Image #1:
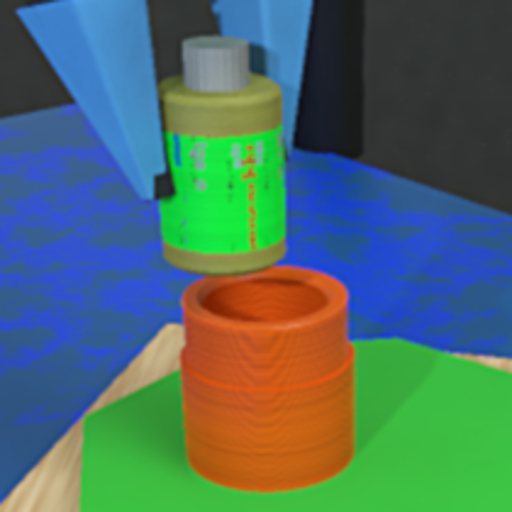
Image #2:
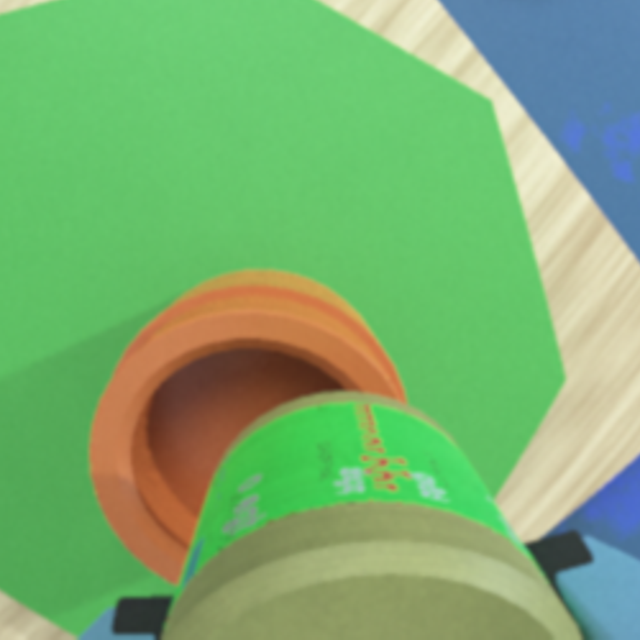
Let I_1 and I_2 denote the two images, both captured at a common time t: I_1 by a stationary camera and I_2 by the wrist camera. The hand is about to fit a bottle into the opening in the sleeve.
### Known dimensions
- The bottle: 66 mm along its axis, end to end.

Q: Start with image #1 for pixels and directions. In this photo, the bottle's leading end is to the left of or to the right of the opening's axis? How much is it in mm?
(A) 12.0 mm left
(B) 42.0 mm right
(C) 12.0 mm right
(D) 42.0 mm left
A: A
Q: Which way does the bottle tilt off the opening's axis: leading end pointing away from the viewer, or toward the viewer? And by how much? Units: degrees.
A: toward, 1°
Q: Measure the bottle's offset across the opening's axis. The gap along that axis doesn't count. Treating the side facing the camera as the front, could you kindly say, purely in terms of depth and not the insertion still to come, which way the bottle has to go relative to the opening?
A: Toward the back
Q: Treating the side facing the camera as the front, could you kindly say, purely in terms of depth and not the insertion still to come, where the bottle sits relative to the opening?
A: In front of it
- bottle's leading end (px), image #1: (225, 257)
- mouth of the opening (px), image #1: (265, 294)
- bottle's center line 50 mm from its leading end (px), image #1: (217, 96)
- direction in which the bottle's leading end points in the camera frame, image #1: [-0.02, 0.89, 0.46]
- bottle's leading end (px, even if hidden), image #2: (341, 510)
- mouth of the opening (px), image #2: (251, 467)
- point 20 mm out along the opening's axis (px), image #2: (245, 512)
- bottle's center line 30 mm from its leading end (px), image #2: (355, 609)
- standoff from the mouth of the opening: 15.3 mm
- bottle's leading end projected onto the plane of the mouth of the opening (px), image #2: (335, 476)
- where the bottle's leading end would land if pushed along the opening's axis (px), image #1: (227, 303)
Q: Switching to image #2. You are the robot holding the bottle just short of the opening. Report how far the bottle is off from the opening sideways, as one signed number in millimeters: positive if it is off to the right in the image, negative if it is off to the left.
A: +13.3 mm
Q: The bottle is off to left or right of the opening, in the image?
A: Right
